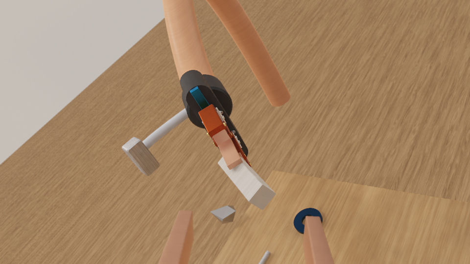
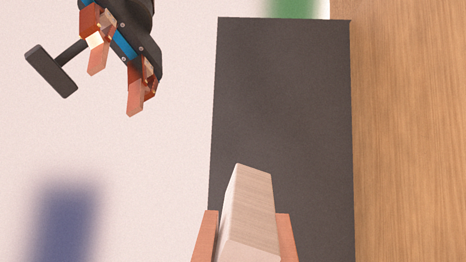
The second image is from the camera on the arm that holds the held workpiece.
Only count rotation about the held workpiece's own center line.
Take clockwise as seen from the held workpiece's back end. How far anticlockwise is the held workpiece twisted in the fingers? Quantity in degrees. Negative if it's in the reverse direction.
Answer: -17
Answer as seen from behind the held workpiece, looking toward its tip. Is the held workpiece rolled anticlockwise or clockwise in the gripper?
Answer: clockwise
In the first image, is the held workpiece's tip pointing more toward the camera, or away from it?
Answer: toward
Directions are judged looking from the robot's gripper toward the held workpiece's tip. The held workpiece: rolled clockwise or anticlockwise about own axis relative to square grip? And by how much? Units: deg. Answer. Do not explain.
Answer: clockwise, 17 degrees
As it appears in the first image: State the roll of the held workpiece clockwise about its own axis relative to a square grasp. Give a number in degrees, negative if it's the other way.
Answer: -17
